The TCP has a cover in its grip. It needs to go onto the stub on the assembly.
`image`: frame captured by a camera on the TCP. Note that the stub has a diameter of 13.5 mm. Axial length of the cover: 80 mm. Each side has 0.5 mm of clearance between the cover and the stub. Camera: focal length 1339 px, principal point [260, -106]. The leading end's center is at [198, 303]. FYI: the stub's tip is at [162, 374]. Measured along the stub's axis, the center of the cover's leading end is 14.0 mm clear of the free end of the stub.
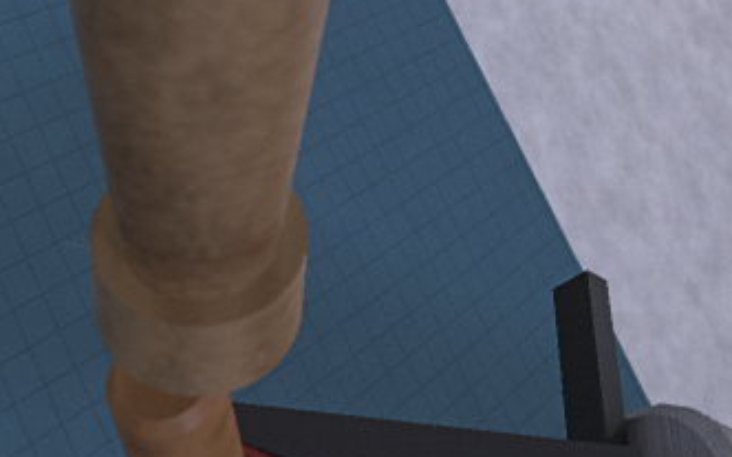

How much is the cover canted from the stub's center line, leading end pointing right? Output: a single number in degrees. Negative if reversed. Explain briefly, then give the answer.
Leading end at [198, 303]
30 mm back along its center line: [198, 108]
If it were straight, that would be at [154, 119]
The difference has a component of 46.0 px right
At about 11.08 px/mm, that's 46.0 / 11.08 = 4.2 mm
Its tail end leans asin(4.2 / 30) = 8° that way, so its leading end points left
Answer: -8

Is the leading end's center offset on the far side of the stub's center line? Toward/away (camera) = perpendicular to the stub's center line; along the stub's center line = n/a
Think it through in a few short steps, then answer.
Leading end at [198, 303], stub at [162, 374]
Gap along the axis ≈ 14.0 mm
Pushed straight on, it lands at [215, 372]
Its miss has a component of 14.2 px to the near side
Scale that way ≈ 8.1 px/mm
Offset = 14.2 / 8.1 = 1.8 mm
Answer: no

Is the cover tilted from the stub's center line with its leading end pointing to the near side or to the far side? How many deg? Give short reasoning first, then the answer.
If it were straight, the cover would be seen about 33° from end-on
It's seen about 34° from end-on
Its tail end leans 34 - 33 = 1° to the far side, so its leading end points to the near side
Answer: near side, 1°

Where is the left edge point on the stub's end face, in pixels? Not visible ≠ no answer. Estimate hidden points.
[116, 389]

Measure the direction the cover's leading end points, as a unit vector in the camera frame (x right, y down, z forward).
[-0.03, 0.78, 0.62]

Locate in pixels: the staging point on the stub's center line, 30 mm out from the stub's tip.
[115, 215]
